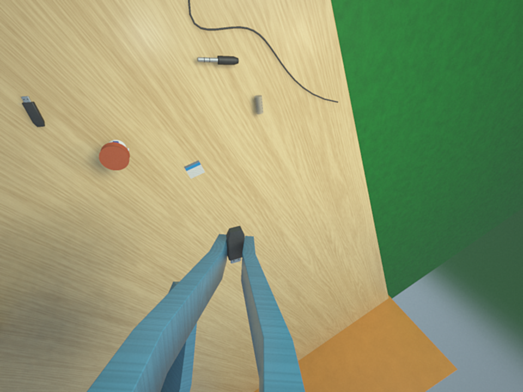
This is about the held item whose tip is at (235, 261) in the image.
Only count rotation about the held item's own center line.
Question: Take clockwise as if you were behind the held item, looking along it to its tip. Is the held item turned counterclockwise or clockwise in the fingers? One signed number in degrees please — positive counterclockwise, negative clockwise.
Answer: 24
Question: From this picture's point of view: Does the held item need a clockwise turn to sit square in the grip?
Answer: yes
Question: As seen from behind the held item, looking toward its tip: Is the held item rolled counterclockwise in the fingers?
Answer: yes
